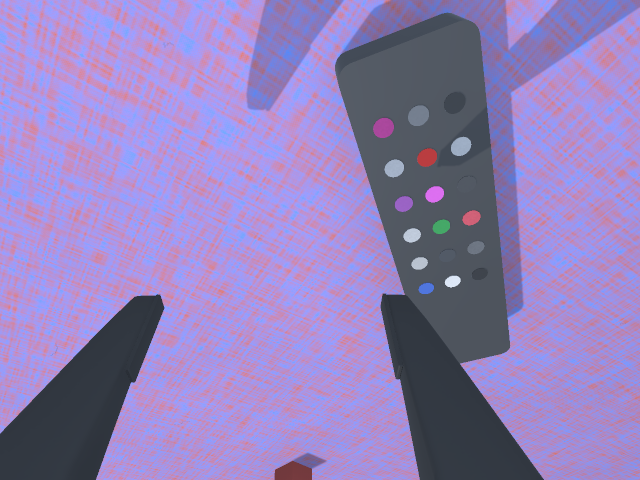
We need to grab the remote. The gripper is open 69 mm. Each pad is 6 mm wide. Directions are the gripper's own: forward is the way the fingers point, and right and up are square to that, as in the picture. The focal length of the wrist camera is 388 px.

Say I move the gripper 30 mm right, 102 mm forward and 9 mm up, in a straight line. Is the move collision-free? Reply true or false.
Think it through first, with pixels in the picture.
Path of the gripper's tip: [273, 300] to [343, 145]
Height above the table: 57 mm to -44 mm
After 42 mm, a finger hits the remote at [397, 215].
Answer: false
